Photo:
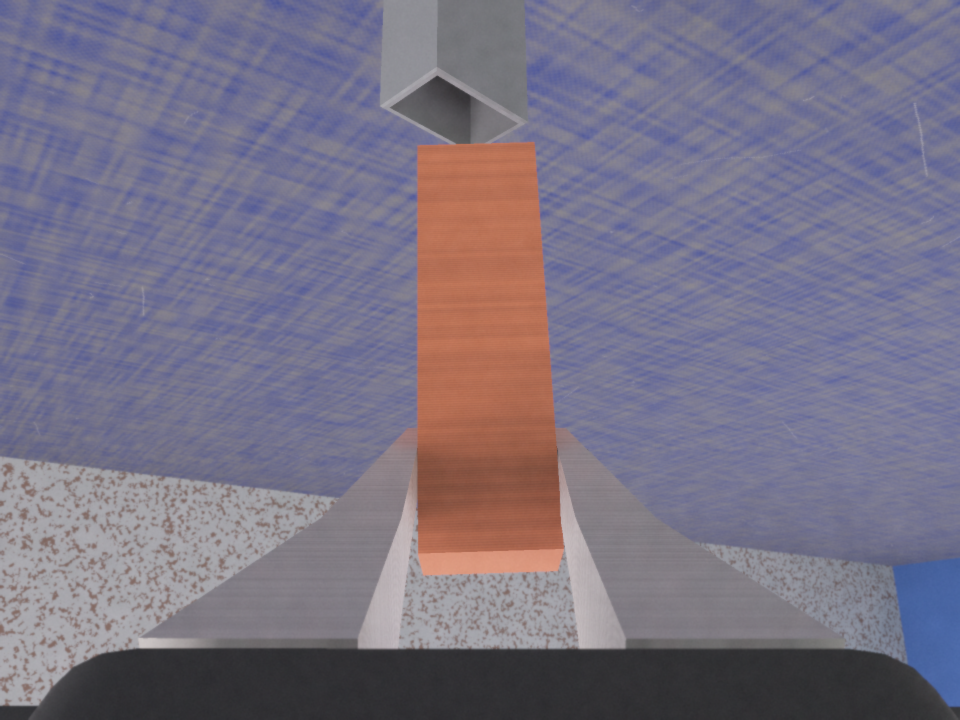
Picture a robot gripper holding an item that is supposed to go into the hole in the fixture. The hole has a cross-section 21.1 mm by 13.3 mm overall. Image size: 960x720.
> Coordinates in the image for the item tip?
(476, 166)
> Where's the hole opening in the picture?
(454, 115)
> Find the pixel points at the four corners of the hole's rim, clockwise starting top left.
(389, 107), (437, 75), (518, 123), (470, 151)
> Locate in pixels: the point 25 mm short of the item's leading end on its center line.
(480, 283)
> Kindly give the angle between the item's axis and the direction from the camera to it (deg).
52
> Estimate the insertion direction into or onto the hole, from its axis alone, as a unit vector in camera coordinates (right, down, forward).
[-0.01, -0.94, 0.35]
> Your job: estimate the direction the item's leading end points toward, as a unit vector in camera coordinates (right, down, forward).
[-0.03, -0.90, 0.44]
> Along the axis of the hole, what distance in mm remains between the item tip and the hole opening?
12.5 mm
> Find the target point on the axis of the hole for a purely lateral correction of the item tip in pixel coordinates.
(454, 173)
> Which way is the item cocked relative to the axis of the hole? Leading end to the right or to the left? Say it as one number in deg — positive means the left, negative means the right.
1
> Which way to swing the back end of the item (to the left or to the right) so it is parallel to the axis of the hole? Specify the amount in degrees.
1 deg left
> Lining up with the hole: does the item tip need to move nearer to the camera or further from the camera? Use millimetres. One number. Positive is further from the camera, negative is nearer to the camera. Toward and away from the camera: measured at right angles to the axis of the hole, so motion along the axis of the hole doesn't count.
2.1
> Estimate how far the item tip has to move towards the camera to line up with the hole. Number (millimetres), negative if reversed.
-2.1
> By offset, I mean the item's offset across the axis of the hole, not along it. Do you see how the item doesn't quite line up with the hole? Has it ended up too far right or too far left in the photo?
It's ended up too far right.
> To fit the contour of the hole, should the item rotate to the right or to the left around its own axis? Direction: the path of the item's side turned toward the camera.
right
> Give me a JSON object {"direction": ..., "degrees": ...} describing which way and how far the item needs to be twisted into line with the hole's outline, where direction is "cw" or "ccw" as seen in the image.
{"direction": "cw", "degrees": 45}
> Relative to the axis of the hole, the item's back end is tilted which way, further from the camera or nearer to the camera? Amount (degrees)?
6 deg nearer
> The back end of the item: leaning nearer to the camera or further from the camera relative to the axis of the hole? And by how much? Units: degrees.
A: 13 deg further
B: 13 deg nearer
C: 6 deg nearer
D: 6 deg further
C
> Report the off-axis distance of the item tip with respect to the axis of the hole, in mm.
4.5
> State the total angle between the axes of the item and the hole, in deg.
6
